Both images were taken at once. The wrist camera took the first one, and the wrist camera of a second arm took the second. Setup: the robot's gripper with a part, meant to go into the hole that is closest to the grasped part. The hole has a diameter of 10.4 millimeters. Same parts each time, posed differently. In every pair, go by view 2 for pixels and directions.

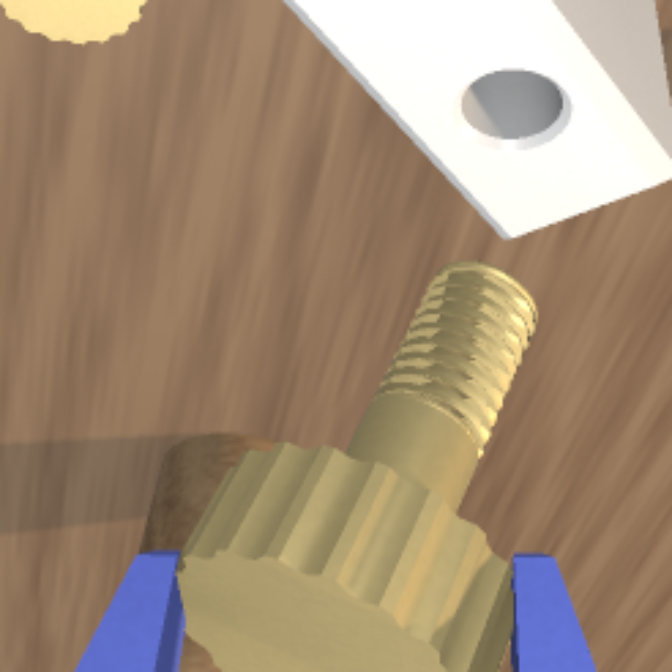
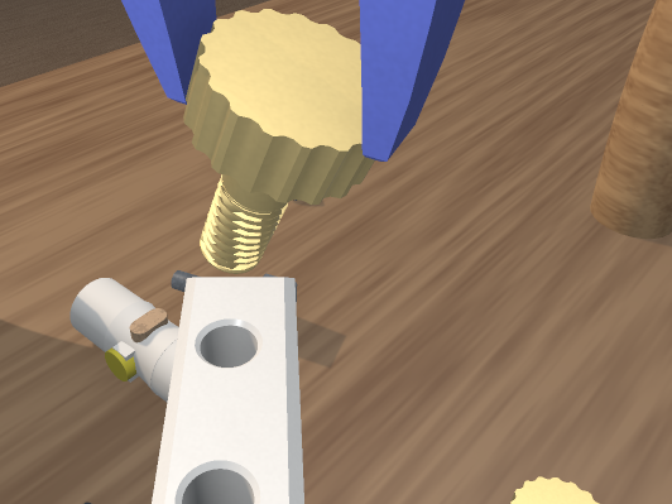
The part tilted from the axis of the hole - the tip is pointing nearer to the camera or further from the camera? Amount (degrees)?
15° further
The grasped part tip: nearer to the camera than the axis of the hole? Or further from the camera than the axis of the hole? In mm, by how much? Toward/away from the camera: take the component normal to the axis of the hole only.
3.7 mm nearer
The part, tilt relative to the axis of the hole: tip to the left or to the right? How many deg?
16° left
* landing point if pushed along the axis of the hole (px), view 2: [235, 357]

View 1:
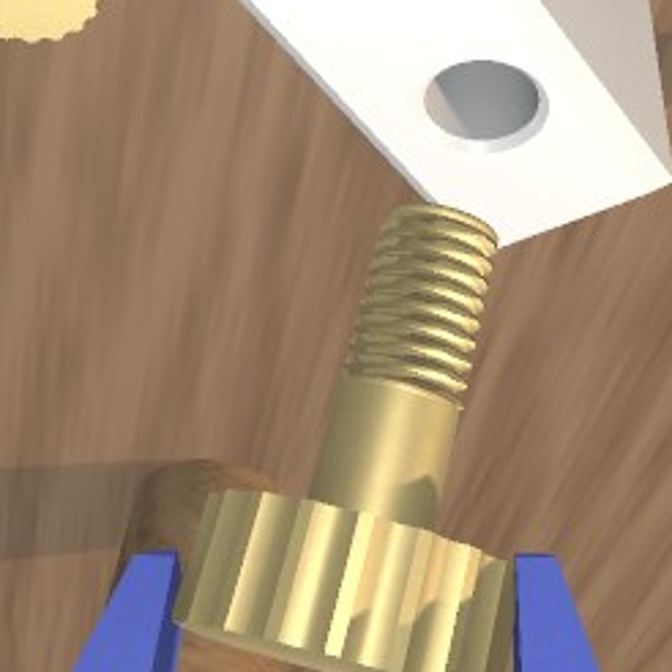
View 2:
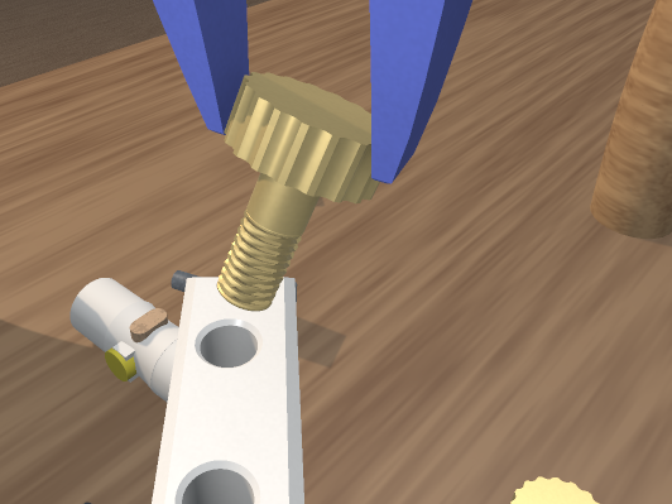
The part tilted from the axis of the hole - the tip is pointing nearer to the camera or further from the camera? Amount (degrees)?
8° nearer
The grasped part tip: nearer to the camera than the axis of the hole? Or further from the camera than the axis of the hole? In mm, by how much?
1.5 mm nearer
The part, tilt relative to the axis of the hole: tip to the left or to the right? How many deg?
21° left
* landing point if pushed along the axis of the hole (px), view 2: [245, 347]
